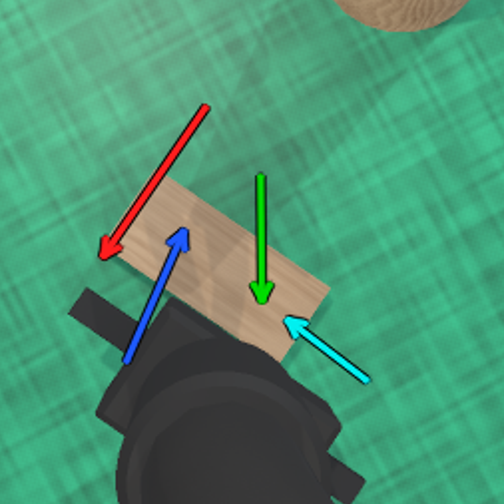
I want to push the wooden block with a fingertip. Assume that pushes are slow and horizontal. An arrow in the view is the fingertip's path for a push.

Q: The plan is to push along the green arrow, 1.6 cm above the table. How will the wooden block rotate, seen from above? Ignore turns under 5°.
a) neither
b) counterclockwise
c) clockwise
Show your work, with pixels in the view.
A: The push goes from (260, 176) to (262, 300).
In the view, it goes mostly down.
The center of mass is at (216, 264).
The push's line passes right of the center of mass.
Pushing down, right of the center of mass, turns it clockwise.
Answer: c
